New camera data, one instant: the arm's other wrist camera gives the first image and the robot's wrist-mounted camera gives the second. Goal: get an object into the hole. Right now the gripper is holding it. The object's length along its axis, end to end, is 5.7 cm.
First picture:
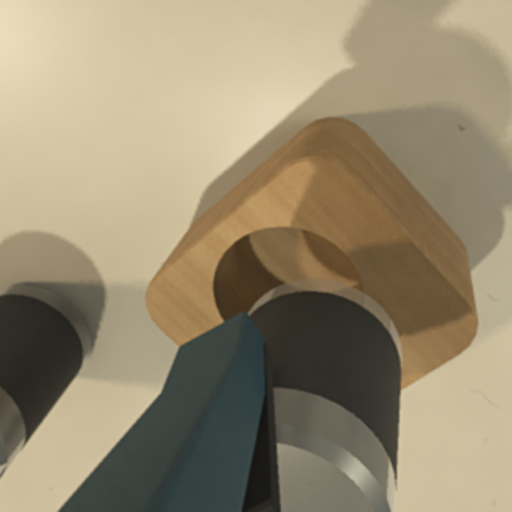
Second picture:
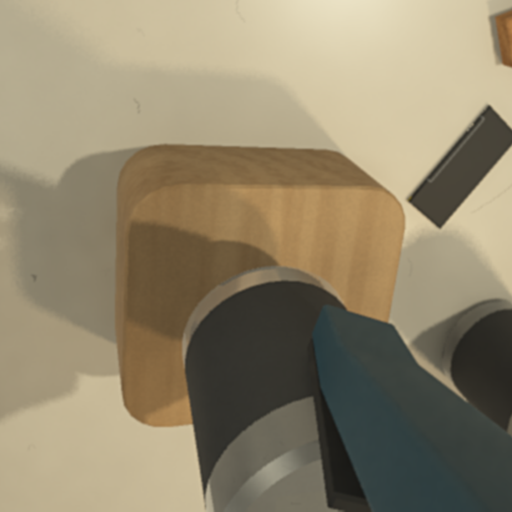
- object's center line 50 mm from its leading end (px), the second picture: (324, 502)
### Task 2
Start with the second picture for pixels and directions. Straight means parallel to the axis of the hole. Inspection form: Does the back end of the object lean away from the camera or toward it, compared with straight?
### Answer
The back end leans 2° away from the camera.
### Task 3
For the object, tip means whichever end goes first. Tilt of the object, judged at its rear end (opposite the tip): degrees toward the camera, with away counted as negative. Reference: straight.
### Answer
-2°
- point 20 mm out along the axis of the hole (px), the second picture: (286, 378)
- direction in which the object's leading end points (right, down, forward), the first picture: [0.13, -0.33, 0.93]
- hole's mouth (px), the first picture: (287, 296)
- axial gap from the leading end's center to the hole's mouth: 16.1 mm
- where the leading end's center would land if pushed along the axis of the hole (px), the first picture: (328, 312)
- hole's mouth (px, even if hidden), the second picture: (265, 335)
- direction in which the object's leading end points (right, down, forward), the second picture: [-0.30, -0.42, 0.85]
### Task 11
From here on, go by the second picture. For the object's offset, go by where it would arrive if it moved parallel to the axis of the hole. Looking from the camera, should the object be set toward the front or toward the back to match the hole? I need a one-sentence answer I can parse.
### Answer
It should be set toward the back.
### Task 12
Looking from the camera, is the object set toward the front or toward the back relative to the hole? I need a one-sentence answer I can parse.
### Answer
It is set toward the front.
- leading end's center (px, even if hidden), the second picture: (266, 333)
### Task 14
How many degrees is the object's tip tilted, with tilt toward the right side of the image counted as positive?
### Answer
4°
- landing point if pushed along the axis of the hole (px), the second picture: (250, 301)
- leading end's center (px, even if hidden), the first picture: (320, 348)
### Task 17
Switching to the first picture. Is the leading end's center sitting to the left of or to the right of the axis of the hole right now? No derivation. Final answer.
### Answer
right
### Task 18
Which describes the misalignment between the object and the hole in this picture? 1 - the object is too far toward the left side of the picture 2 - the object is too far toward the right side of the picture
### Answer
2
